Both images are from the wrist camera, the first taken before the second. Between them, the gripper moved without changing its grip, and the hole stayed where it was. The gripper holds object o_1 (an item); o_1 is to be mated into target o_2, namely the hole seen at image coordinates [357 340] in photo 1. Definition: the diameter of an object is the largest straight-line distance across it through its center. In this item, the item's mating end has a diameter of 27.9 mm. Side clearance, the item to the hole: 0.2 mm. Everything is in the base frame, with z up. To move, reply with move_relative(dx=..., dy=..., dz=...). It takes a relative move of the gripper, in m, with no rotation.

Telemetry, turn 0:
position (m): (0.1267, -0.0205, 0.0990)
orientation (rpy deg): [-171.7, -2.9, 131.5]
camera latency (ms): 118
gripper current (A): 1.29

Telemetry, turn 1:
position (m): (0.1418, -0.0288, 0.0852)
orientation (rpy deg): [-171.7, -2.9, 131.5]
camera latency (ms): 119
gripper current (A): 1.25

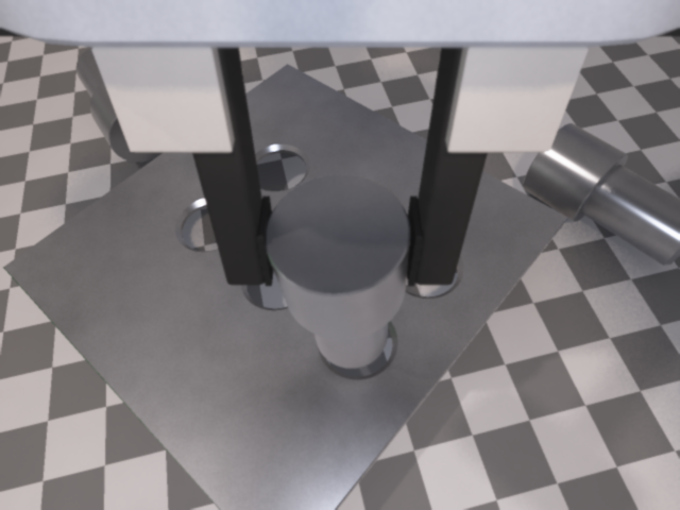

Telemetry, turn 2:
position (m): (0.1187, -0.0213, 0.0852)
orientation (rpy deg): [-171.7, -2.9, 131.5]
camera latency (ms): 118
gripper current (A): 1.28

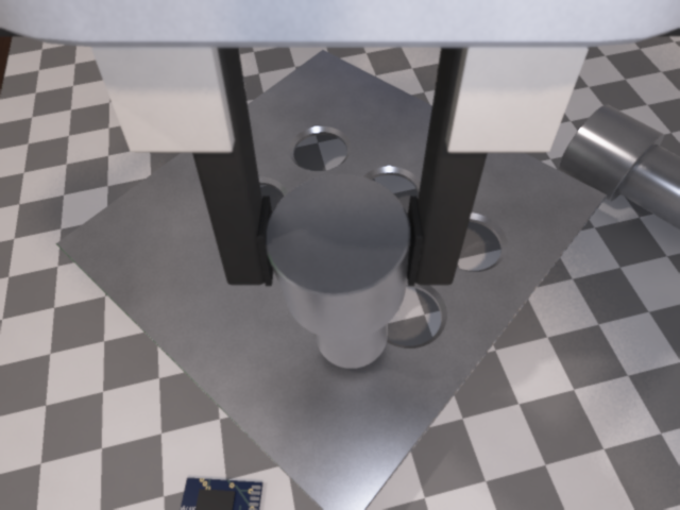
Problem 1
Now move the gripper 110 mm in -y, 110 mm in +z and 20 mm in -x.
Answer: move_relative(dx=-0.0200, dy=-0.1100, dz=0.1100)

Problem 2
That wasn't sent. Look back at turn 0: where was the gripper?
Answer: (0.1267, -0.0205, 0.0990)
